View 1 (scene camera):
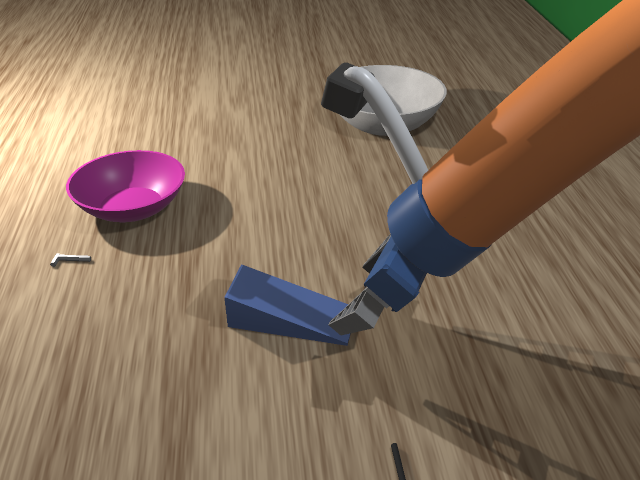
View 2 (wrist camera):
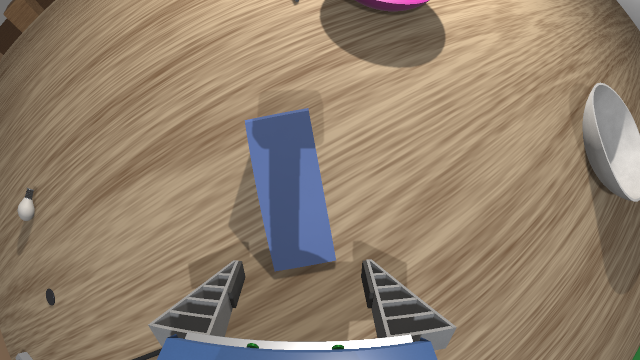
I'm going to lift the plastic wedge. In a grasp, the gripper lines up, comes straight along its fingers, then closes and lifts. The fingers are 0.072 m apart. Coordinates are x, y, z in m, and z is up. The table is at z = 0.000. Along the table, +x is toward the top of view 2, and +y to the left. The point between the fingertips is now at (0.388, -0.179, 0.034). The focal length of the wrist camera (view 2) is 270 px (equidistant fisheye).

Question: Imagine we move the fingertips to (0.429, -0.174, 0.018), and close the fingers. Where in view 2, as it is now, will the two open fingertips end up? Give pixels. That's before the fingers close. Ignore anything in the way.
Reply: (245, 206) and (350, 205)

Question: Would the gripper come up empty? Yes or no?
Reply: Yes

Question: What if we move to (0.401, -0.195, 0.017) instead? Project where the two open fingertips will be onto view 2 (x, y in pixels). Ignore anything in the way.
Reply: (274, 249) and (381, 246)

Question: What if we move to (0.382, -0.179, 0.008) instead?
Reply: (253, 274) and (355, 273)

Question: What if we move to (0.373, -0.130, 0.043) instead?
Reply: (169, 286) and (279, 295)

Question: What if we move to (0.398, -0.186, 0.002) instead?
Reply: (265, 252) and (364, 251)

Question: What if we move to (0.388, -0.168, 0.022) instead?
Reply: (233, 266) and (342, 267)

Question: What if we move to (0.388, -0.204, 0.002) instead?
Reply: (290, 266) and (388, 263)

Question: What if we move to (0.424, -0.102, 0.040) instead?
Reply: (141, 206) and (235, 208)
